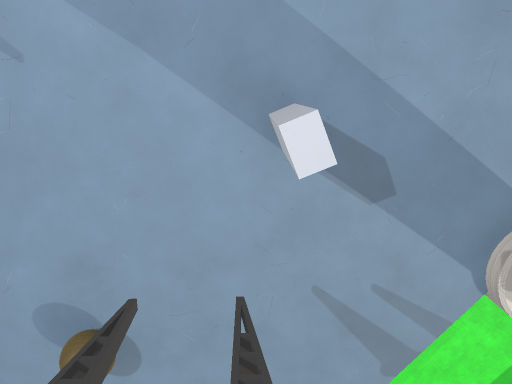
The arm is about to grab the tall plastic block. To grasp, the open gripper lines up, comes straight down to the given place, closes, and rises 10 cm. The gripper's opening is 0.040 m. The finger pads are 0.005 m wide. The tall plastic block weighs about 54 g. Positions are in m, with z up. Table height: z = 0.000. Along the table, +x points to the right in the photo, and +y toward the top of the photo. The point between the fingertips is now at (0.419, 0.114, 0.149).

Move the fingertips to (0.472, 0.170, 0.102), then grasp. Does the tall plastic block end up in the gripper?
No.
